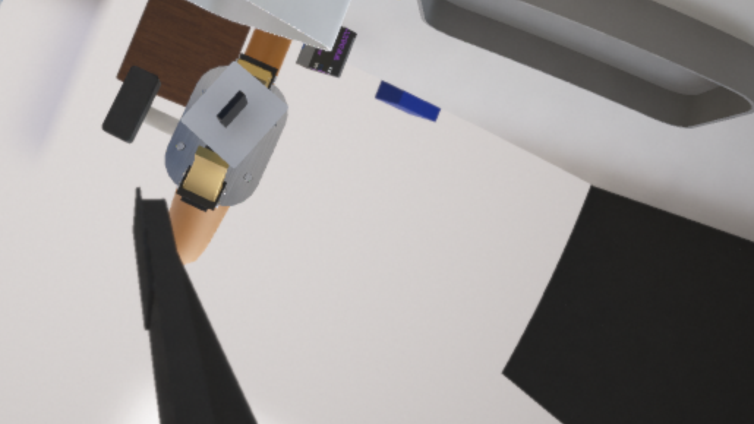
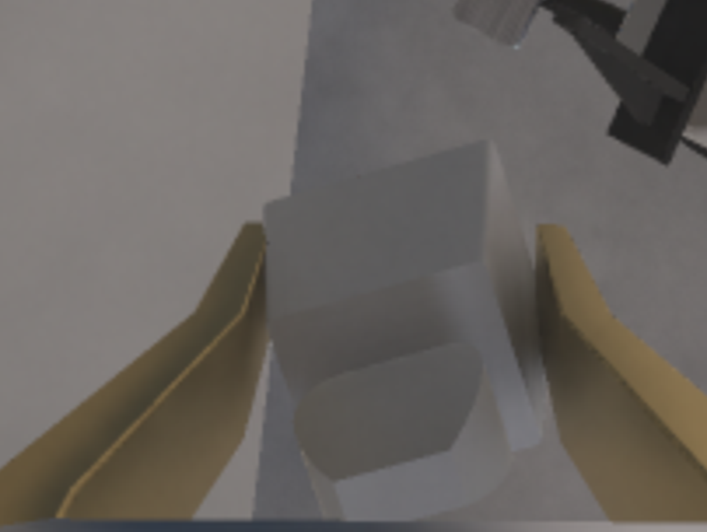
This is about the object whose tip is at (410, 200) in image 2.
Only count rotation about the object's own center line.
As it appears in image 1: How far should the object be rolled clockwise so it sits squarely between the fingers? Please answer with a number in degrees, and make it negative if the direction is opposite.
-18

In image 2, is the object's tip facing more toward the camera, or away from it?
away
